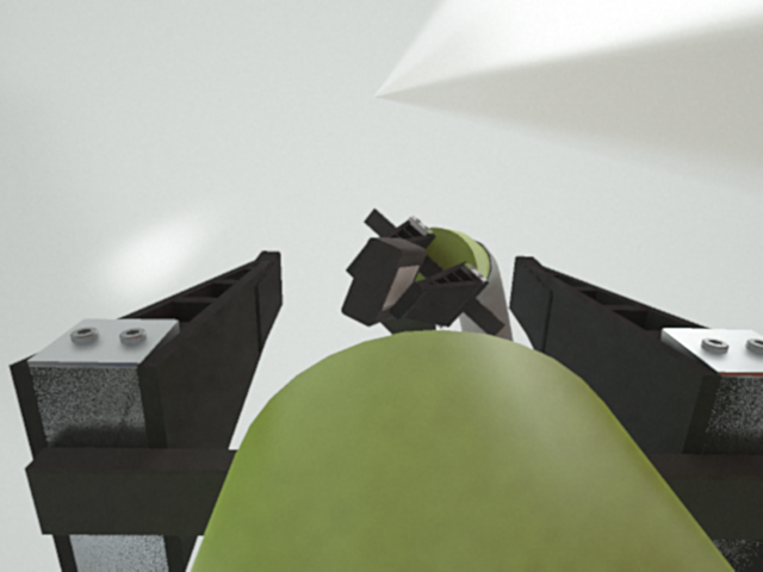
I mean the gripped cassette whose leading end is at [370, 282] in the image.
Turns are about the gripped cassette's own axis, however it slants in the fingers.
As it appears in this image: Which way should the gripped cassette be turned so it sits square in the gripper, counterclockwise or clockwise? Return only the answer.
Clockwise
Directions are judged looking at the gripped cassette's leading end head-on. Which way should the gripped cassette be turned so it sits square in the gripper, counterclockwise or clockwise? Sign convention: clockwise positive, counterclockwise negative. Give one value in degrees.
18
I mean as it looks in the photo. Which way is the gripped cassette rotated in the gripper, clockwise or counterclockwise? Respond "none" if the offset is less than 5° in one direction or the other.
Counterclockwise
